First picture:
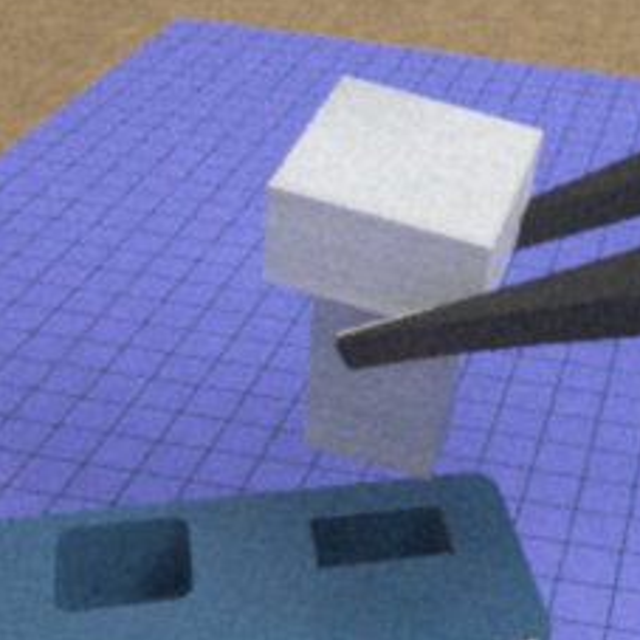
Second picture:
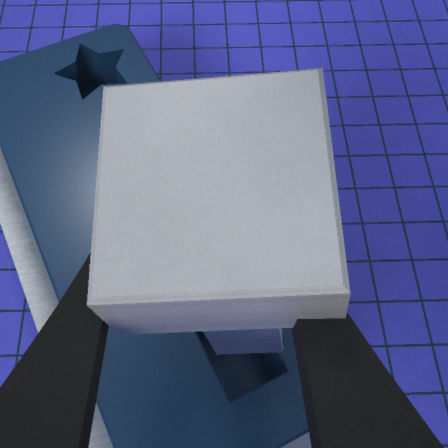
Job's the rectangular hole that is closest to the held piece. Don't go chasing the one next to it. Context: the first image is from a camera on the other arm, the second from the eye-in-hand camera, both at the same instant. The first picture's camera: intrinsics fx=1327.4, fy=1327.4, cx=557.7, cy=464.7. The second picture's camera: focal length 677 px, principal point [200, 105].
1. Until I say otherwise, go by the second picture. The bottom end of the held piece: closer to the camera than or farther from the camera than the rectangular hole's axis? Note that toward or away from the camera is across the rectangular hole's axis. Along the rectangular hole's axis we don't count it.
farther
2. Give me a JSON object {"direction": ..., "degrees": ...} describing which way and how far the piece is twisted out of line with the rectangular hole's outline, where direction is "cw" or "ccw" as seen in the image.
{"direction": "cw", "degrees": 26.2}
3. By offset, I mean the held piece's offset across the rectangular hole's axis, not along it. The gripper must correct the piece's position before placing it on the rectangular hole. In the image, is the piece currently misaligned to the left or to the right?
To the right
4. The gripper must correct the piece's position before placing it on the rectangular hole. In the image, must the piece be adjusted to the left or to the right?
To the left
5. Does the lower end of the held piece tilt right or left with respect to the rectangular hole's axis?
right
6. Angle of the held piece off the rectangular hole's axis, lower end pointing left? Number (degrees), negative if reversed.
-6.6
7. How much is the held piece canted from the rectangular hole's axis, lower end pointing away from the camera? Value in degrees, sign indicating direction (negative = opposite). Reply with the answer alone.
8.9
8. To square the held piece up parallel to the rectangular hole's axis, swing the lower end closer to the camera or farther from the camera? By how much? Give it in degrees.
closer, 8.9°
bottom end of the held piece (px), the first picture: [378, 437]
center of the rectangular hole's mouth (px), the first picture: [381, 533]
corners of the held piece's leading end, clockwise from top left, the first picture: [328, 396], [450, 431], [430, 480], [303, 444]
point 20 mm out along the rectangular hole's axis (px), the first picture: [381, 465]
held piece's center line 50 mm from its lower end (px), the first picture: [399, 262]
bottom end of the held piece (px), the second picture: [247, 295]
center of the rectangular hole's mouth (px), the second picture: [233, 335]
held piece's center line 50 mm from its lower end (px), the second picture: [227, 228]
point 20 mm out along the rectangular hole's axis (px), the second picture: [236, 308]
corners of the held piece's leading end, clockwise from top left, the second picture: [214, 243], [275, 239], [283, 352], [216, 354]
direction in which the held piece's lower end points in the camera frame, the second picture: [0.14, 0.51, 0.85]
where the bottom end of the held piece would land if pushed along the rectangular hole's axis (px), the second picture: [242, 330]
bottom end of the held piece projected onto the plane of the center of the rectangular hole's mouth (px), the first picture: [378, 526]
